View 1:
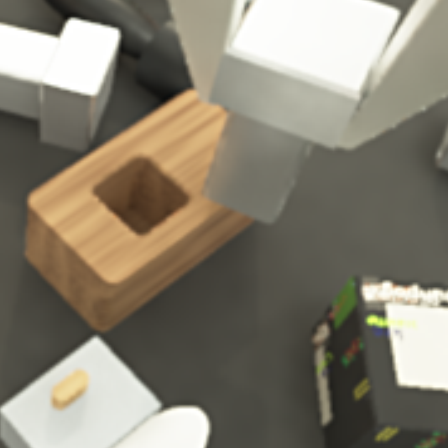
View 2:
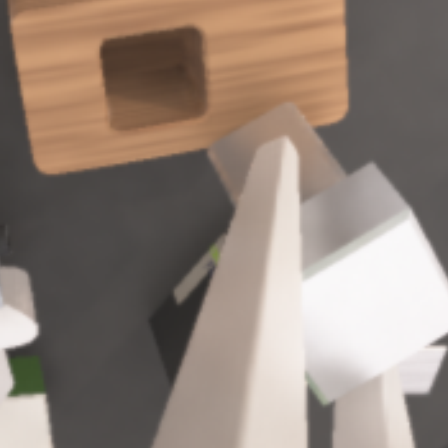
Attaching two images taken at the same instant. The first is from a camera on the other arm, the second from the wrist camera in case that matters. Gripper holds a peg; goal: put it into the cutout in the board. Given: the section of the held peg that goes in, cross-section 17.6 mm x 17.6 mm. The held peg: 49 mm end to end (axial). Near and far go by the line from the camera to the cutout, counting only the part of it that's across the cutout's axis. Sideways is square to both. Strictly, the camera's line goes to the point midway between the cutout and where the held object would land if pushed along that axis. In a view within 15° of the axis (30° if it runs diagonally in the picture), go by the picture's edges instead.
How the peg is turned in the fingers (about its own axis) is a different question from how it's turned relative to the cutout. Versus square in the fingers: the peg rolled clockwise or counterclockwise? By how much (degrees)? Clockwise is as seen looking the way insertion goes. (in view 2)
3.8° clockwise
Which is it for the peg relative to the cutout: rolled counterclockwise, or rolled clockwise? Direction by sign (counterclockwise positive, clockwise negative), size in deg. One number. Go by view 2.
22.1
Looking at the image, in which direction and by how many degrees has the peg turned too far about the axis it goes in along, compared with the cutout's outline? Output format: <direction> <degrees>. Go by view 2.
counterclockwise 22.1
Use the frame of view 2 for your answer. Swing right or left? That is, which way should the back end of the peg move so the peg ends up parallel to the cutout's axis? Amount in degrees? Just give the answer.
0.3° right
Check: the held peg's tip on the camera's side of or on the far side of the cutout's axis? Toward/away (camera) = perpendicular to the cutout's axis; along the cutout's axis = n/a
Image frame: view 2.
Far side
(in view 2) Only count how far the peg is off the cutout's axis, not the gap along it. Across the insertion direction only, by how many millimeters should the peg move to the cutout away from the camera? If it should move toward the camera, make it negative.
-21.1 mm
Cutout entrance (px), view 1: (141, 193)
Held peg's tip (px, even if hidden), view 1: (247, 186)
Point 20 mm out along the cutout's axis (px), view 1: (154, 140)
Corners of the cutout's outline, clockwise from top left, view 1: (88, 188), (142, 152), (194, 198), (139, 237)
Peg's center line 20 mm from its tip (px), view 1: (271, 130)
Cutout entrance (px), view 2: (155, 81)
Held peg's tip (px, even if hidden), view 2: (267, 157)
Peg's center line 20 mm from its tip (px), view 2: (302, 214)
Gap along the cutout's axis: 5.2 mm
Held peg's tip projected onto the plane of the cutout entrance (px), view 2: (259, 143)
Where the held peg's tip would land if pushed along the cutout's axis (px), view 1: (242, 199)
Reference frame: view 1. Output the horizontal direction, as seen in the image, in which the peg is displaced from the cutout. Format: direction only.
right
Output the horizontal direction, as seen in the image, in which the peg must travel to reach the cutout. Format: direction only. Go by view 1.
left
